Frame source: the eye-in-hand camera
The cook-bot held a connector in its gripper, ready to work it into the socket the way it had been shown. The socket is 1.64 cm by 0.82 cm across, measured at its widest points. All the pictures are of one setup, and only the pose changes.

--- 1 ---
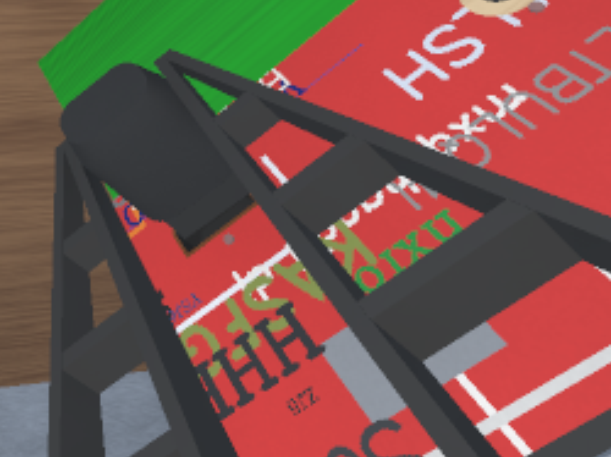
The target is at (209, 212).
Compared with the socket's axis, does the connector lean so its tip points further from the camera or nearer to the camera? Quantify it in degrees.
further, 1°

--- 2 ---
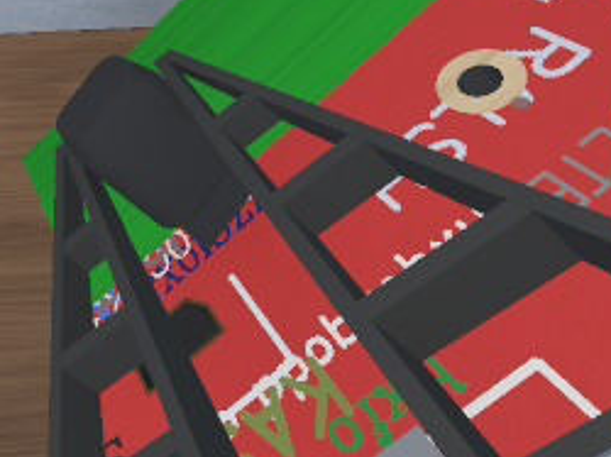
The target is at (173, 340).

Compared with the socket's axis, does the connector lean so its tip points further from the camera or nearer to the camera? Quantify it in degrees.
nearer, 1°

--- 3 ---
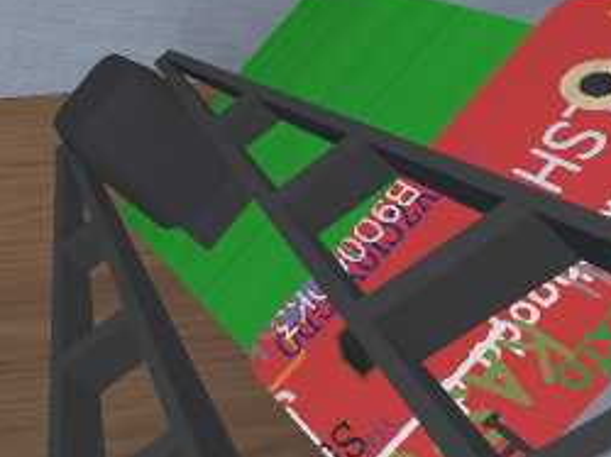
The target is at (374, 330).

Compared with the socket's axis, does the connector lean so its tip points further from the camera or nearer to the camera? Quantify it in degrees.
nearer, 3°

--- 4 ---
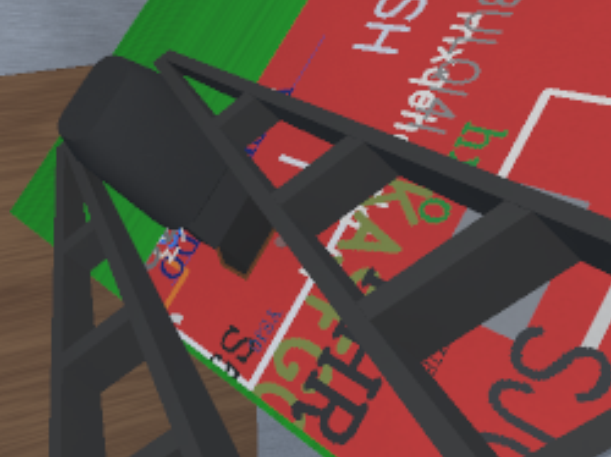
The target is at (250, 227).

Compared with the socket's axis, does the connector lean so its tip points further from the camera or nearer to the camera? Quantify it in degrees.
0°

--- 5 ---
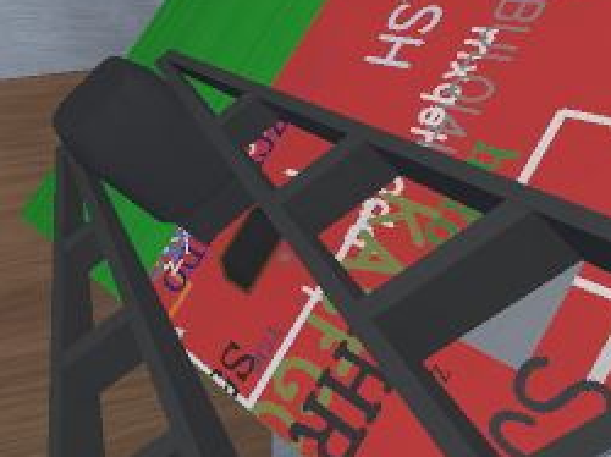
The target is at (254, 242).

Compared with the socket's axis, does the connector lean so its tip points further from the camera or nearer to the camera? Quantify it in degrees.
nearer, 2°
